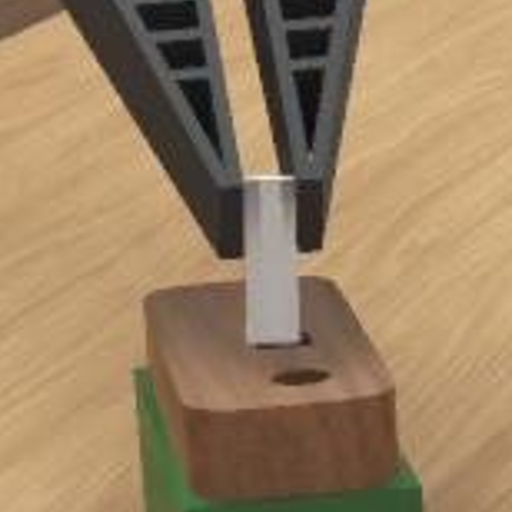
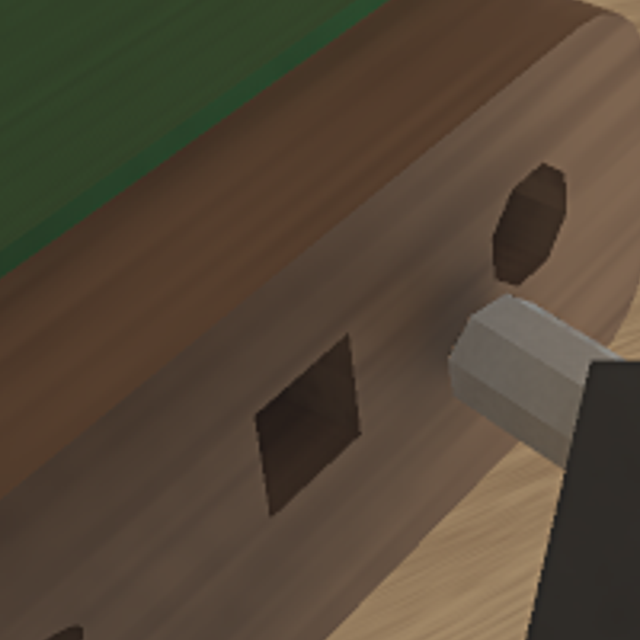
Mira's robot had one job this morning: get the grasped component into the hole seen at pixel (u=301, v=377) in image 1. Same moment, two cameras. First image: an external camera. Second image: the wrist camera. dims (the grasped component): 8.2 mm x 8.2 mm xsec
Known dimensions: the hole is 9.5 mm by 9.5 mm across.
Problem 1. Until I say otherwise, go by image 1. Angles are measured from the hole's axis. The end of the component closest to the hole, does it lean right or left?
It leans left.
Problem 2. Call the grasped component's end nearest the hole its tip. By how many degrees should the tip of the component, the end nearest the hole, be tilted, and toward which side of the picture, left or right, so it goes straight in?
2° to the right
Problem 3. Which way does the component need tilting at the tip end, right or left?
Right
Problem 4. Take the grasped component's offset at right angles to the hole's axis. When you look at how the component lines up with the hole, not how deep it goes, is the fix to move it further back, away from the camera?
No
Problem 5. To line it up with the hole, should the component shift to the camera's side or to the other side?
the camera's side
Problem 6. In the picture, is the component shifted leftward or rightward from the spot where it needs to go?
It's shifted leftward.
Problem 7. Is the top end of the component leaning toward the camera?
No
